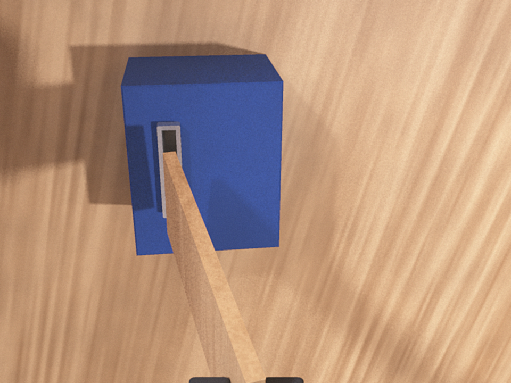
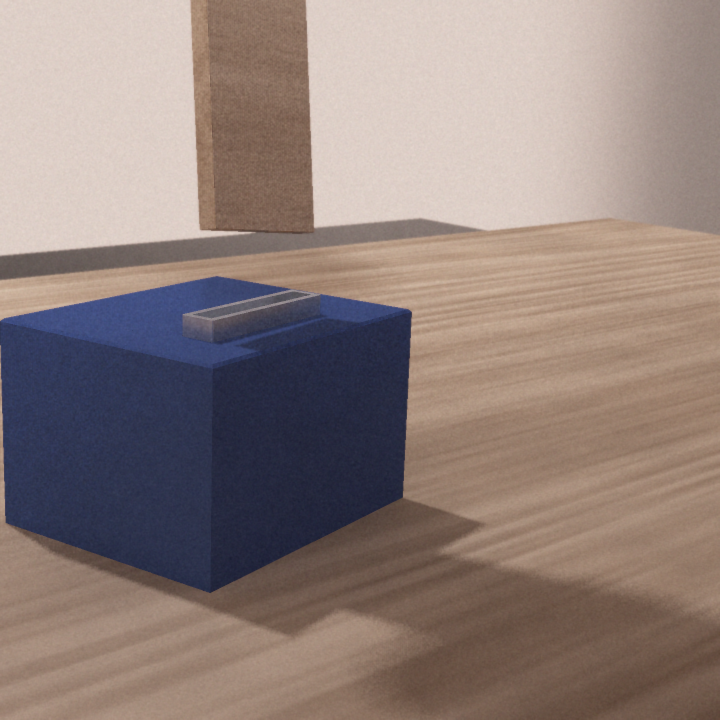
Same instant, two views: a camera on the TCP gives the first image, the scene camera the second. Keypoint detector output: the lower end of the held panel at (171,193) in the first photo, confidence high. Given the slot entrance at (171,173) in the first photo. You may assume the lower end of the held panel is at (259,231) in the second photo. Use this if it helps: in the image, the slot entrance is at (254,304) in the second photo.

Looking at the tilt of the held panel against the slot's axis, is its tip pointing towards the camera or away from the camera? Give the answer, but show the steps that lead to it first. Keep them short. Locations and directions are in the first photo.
Tip at (171,193)
50 mm back along its center line: (202,284)
If it were straight, that would be at (171,270)
The difference has a component of 17.1 px away from the camera
At about 2.98 px/mm, that's 17.1 / 2.98 = 5.7 mm
Its rear end leans asin(5.7 / 50) = 7° that way, so its tip points towards the camera
Answer: Towards
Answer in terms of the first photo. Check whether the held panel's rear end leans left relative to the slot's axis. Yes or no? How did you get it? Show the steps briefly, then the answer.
Tip at (171,193)
50 mm back along its center line: (202,284)
If it were straight, that would be at (171,270)
The difference has a component of 31.6 px right
At about 3.57 px/mm, that's 31.6 / 3.57 = 8.9 mm
Its rear end leans asin(8.9 / 50) = 10° that way, so its tip points left
Answer: No
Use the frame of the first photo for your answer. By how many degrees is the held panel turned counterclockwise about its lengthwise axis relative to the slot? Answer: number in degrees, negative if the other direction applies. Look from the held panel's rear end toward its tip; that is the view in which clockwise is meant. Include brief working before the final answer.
Across its tip, its midline runs from (164,194) to (177,192)
Matched to the slot, that would run from (164,194) to (177,192)
So it's rolled about 0°
Answer: 0
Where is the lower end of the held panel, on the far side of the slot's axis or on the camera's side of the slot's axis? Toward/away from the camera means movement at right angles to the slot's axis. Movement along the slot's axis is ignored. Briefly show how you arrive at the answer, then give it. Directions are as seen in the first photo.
The first photo: tip at (171,193), slot at (171,173)
The second photo: tip at (259,231), slot at (254,304)
Let g be the gap along the axis, d the offset away from the first photo's camera, and s the offset to the right in the first photo
s ≈ -0.1 mm
In the first photo it looks 7.1 mm out along the axis: 0.4 g + 0.92 d = 7.1
In the second photo it looks 15.3 mm out along the axis: 0.98 g + 0.15 d + 0.13 s = 15.3
Solving: g = 15.5 mm, d = 1.0 mm
Answer: Far side
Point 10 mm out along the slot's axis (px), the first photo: (171,184)
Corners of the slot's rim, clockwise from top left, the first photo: (161,130), (175,129), (180,213), (166,214)
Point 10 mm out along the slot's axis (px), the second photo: (255,257)
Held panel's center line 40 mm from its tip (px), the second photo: (252,40)
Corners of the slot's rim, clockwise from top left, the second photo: (192,314), (293,291), (311,294), (211,318)
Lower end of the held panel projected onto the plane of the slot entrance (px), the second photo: (258,303)
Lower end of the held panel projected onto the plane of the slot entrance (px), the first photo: (170,175)
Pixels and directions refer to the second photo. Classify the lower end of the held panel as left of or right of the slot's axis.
Right
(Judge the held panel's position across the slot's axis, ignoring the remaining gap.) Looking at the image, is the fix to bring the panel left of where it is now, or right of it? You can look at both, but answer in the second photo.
The fix is to bring it left.
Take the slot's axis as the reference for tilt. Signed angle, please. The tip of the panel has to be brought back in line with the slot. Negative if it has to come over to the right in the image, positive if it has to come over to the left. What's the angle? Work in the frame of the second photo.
3°
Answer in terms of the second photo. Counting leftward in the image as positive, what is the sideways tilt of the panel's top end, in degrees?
3°
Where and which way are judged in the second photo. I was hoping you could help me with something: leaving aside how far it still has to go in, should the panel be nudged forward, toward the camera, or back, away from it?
forward
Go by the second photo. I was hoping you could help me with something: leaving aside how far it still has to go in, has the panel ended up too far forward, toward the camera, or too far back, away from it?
back
